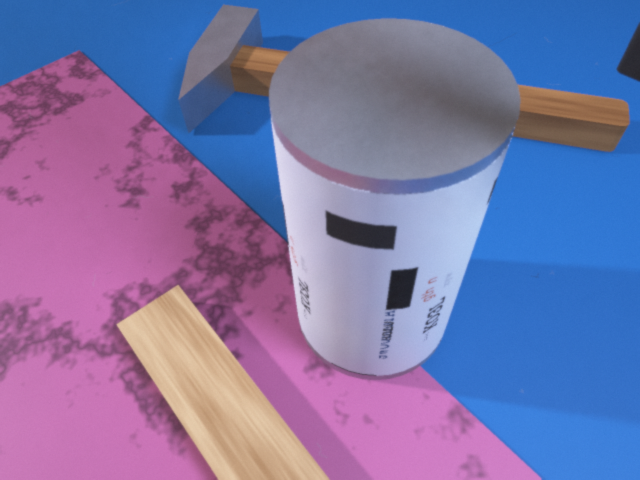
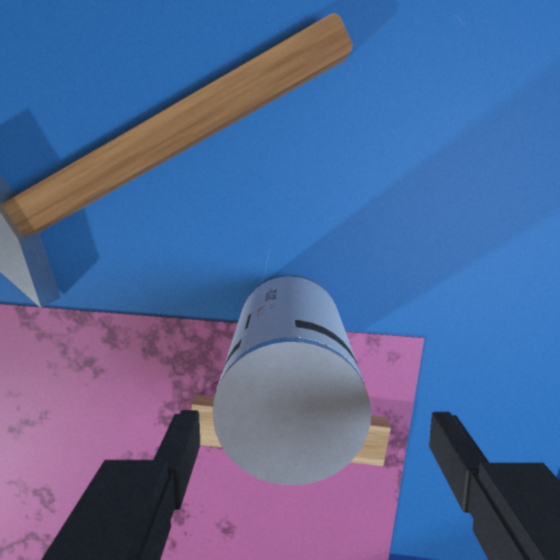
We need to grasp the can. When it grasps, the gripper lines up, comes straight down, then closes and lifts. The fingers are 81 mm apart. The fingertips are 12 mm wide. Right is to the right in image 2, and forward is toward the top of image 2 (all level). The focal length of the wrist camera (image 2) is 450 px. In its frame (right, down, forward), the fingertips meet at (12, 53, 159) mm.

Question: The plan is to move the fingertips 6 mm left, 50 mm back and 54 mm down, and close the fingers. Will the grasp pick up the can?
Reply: No
